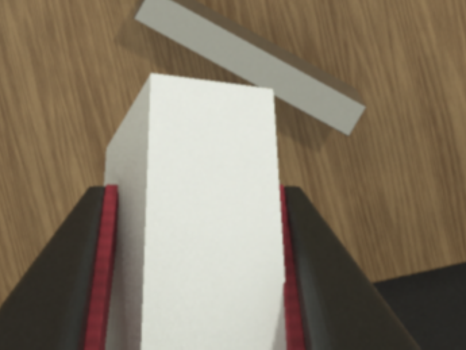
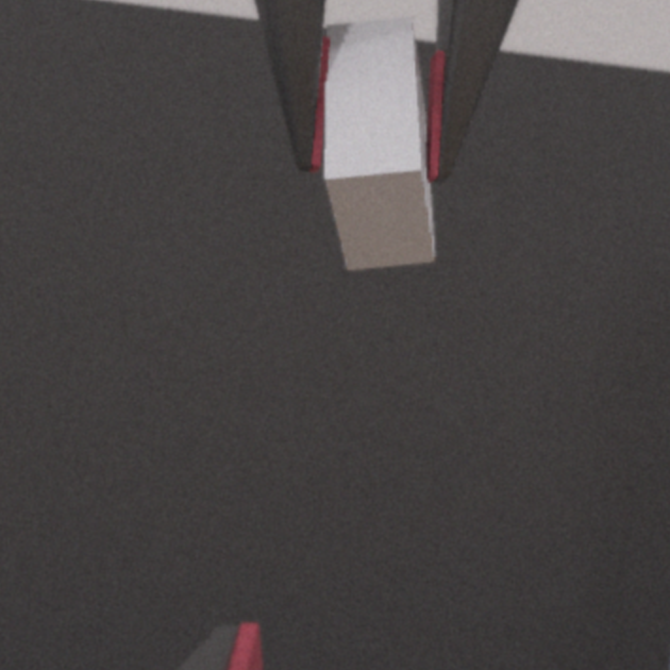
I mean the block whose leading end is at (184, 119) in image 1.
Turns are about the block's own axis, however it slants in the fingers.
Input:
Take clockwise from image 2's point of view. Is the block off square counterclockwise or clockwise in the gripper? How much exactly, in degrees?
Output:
Counterclockwise, 17°
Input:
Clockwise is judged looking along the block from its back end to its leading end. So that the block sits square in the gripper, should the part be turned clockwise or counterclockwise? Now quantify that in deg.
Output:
Counterclockwise, 17°
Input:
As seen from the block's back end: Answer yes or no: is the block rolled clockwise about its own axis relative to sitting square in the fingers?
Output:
Yes
